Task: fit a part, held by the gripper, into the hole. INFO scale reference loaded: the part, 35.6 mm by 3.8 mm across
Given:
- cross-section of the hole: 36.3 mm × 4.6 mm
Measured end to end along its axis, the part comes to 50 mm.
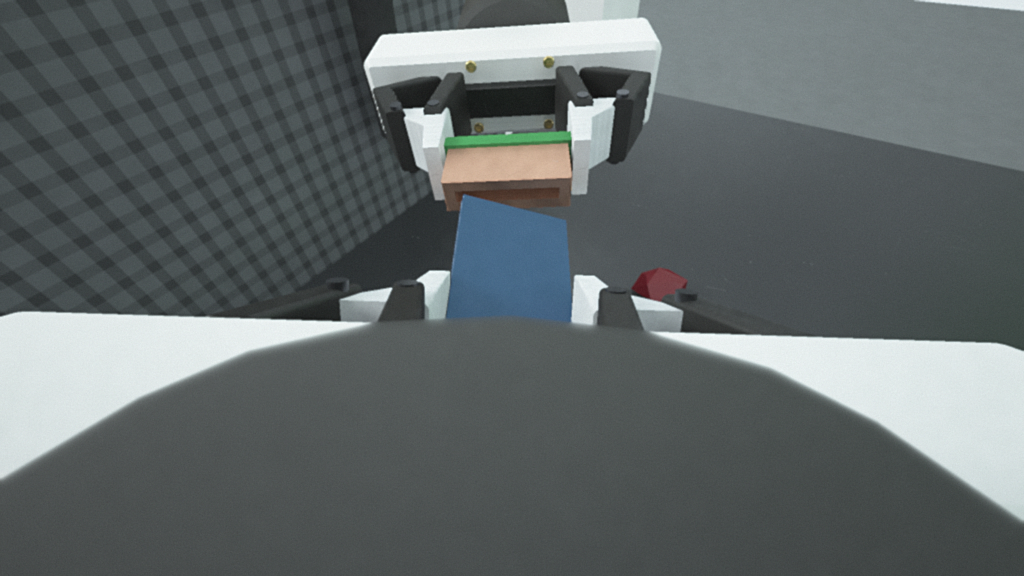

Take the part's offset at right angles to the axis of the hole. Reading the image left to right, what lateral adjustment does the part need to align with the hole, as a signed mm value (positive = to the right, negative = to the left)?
-3 mm

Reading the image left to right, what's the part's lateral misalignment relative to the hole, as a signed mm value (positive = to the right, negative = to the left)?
+3 mm

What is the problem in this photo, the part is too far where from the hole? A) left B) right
B

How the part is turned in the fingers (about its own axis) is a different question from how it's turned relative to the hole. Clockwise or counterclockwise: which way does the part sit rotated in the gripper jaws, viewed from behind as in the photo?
Clockwise

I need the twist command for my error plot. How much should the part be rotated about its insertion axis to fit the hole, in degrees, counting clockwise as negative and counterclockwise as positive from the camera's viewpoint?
21°

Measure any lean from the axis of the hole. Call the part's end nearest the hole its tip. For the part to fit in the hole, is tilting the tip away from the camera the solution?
Yes

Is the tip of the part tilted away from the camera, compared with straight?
No
